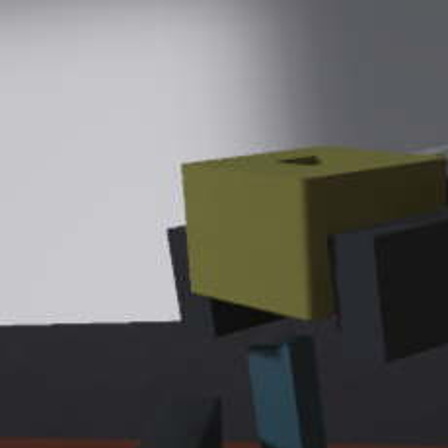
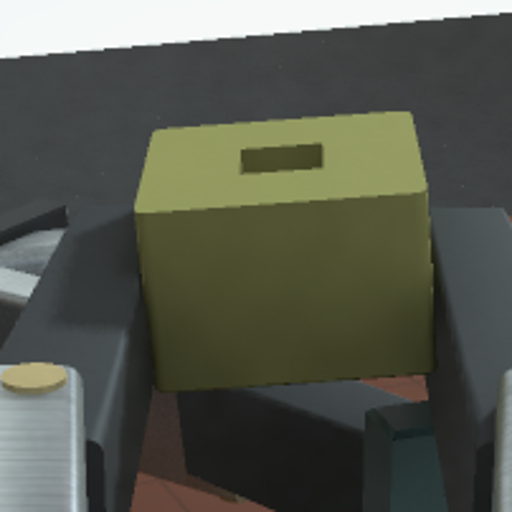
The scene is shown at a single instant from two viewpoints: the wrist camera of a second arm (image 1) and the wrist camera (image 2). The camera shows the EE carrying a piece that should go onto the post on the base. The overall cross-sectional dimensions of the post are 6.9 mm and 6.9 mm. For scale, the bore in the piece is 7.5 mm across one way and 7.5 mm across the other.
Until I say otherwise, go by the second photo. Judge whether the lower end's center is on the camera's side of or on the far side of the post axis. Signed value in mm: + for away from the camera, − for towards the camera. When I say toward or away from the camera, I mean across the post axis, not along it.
1
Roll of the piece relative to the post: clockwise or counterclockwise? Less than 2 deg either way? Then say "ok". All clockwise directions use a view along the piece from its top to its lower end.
Clockwise
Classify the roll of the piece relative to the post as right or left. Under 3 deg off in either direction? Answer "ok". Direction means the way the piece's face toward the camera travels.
Left
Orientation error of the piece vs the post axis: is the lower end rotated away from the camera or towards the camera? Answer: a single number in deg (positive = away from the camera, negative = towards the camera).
2
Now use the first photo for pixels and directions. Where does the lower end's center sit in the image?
x=318, y=290
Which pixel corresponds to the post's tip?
x=279, y=339
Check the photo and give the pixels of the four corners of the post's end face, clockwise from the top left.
x=252, y=344, x=273, y=334, x=306, y=334, x=286, y=344
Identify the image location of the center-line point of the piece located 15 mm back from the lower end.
x=313, y=174
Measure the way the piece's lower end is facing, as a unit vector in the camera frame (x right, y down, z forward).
[0.03, 0.93, 0.37]
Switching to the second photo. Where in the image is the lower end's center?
x=295, y=330
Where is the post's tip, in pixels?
x=412, y=415
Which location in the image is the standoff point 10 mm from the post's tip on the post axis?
x=416, y=315
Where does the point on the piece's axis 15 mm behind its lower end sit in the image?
x=282, y=176
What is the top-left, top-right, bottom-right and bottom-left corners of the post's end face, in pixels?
x=373, y=407, x=428, y=400, x=452, y=422, x=396, y=430
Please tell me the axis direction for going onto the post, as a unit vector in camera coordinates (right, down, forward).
[-0.01, 0.94, 0.35]
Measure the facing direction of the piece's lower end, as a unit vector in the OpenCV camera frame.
[0.08, 0.92, 0.38]
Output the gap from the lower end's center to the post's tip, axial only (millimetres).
8 mm
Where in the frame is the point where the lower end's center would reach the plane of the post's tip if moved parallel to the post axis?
x=295, y=409
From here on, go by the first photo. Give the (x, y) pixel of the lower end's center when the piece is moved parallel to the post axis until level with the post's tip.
x=325, y=348
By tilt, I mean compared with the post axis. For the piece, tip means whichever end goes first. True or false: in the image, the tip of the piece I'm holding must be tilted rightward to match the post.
True
